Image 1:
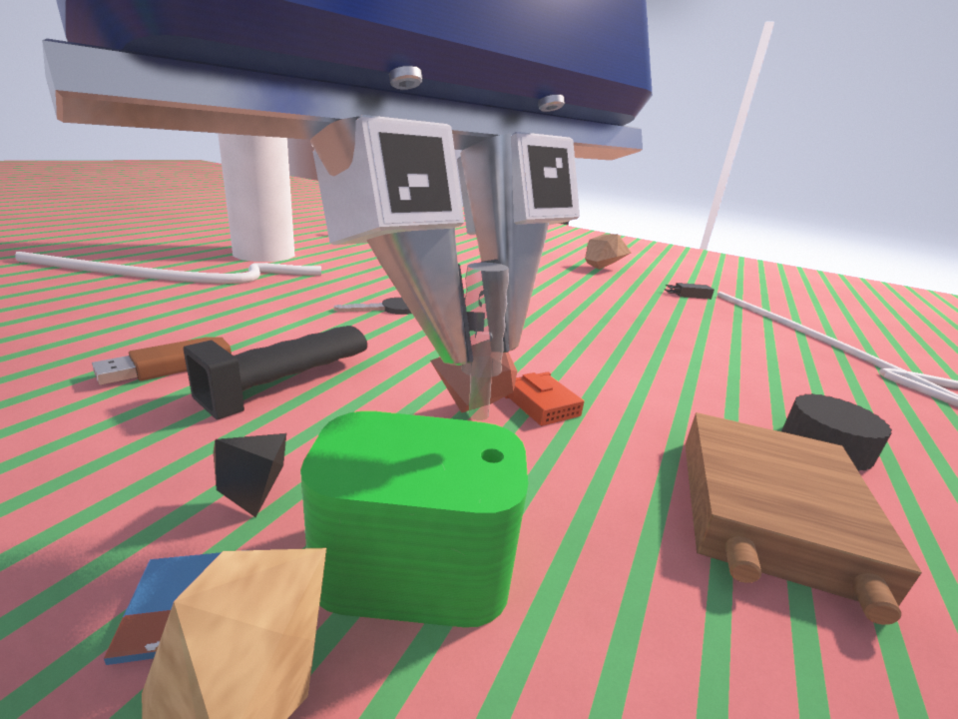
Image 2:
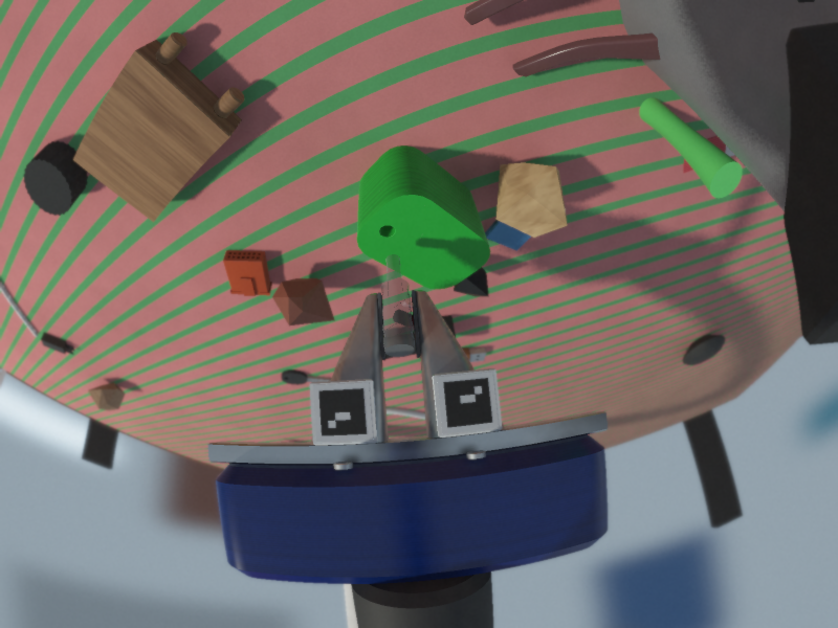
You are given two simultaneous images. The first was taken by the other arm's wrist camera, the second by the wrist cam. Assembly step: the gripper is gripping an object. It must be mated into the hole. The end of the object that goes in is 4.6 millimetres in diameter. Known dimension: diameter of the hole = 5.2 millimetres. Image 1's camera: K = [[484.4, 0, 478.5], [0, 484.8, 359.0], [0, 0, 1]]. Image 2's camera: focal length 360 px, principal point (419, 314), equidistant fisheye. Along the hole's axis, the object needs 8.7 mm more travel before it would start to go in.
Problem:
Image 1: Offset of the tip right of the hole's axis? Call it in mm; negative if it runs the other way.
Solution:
-4.1
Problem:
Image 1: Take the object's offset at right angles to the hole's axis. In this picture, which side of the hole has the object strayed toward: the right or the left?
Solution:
It has strayed toward the left.
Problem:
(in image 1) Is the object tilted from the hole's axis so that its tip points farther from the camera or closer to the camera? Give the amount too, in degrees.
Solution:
closer, 3°
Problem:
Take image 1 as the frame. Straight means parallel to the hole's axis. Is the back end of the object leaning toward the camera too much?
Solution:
No
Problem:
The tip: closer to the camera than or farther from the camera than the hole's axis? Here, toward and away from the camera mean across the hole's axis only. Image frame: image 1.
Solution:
farther
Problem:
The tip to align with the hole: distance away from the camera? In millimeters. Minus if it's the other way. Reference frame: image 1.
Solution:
-2.2
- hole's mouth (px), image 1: (492, 455)
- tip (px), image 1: (478, 415)
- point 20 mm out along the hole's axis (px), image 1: (502, 377)
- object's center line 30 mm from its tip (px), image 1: (486, 283)
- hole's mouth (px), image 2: (387, 231)
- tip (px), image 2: (393, 258)
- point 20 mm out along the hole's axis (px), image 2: (389, 275)
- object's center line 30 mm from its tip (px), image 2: (398, 339)
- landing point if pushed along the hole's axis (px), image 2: (391, 240)
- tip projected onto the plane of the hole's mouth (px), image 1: (475, 447)
